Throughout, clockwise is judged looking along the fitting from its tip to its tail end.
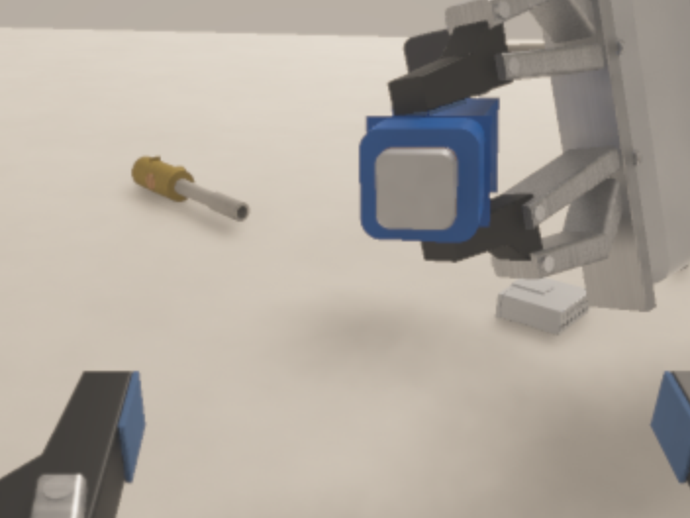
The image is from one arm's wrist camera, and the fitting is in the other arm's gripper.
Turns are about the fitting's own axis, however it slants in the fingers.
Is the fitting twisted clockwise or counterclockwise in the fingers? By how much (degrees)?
clockwise, 11°
